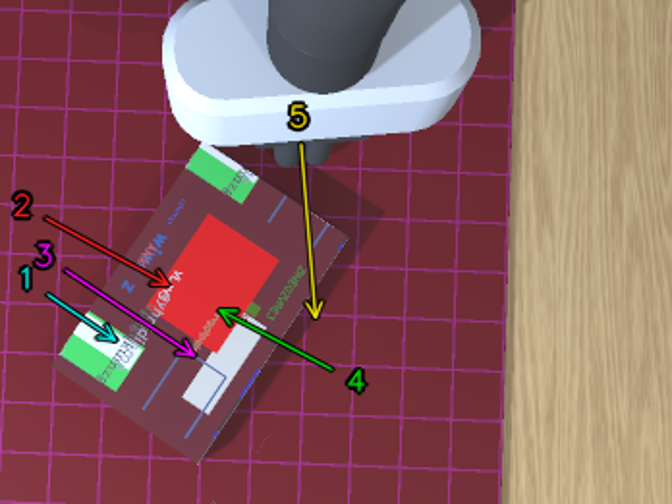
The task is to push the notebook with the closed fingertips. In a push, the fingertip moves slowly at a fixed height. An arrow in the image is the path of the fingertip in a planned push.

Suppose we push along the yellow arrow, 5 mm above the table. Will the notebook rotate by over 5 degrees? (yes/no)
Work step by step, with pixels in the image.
The push goes from (301, 143) to (315, 317).
In the image, it goes mostly down.
The center of mass is at (200, 302).
The push's line passes right of the center of mass.
Pushing down, right of the center of mass, turns it clockwise.
Answer: yes
